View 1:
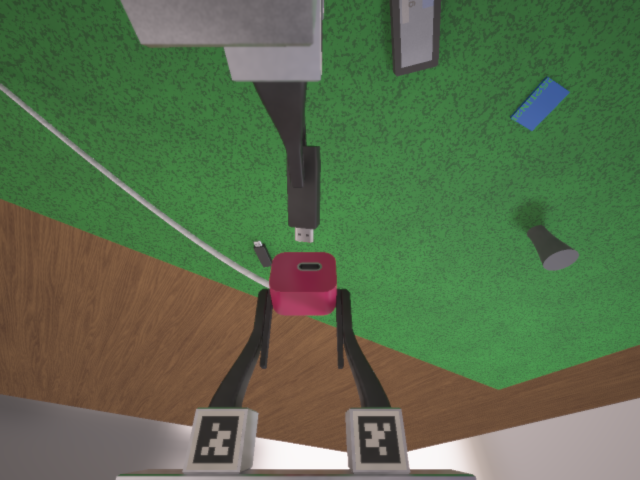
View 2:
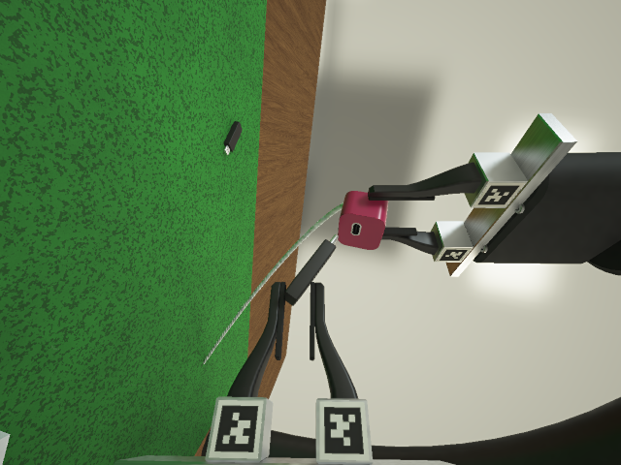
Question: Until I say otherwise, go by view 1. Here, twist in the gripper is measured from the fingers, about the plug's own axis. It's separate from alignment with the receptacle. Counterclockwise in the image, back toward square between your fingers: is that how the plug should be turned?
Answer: Yes
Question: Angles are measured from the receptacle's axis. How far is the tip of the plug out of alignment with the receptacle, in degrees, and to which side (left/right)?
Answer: 2 degrees, left
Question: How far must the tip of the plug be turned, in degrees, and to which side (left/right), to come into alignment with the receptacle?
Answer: 2 degrees, right
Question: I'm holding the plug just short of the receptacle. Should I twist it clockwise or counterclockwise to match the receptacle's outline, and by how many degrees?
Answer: Counterclockwise, 14 degrees.
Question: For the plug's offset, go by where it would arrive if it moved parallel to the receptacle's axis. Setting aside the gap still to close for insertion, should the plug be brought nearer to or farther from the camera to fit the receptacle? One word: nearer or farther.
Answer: nearer
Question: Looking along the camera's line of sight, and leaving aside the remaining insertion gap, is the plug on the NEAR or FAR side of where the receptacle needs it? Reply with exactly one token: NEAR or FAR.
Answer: FAR
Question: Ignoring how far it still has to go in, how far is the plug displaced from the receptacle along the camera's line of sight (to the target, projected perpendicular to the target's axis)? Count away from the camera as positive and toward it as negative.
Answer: +9.6 mm
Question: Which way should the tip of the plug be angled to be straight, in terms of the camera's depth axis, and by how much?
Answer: Away from the camera, 19°
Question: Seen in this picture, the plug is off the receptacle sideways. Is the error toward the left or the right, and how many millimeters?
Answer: Toward the left, 1.9 mm
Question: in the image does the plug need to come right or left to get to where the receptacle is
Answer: right
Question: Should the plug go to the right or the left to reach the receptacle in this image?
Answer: The right
